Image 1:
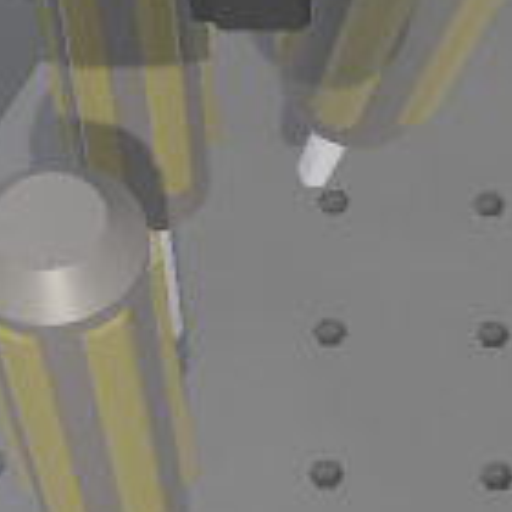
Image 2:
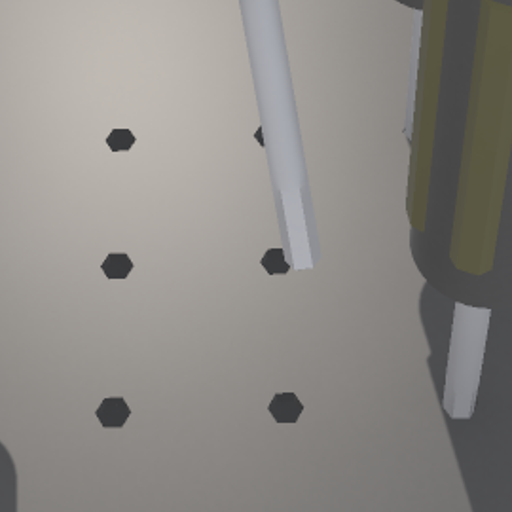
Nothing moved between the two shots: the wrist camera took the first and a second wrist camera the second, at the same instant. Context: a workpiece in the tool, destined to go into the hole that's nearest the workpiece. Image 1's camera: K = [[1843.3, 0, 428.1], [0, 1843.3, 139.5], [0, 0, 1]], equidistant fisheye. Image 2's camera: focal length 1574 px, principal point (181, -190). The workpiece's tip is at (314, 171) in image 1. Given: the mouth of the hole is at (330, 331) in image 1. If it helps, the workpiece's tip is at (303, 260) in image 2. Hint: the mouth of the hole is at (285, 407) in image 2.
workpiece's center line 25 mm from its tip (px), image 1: (341, 107)
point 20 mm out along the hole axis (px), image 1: (329, 244)
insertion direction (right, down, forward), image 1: [-0.04, 0.60, 0.80]
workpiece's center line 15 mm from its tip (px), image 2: (282, 138)
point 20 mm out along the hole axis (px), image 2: (286, 316)
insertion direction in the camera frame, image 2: [0.04, 0.75, 0.66]
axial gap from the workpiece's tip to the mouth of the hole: 0.0327 m
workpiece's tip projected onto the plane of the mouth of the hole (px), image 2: (300, 417)
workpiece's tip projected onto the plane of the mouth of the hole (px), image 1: (316, 323)
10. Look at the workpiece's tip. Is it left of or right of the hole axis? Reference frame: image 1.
left
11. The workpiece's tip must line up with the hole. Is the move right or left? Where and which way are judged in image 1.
right
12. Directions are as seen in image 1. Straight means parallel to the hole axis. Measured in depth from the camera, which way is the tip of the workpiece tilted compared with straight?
Away from the camera
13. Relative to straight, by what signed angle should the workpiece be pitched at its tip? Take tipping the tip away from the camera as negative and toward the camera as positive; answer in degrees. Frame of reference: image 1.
+21°
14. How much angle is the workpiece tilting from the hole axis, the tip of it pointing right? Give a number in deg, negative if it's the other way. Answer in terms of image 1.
-7
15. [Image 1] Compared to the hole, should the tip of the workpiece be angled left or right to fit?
Right.
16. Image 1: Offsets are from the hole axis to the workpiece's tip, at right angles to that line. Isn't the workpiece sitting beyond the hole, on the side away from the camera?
Yes
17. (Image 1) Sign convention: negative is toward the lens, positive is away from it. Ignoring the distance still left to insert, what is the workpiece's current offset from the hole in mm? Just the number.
1.3
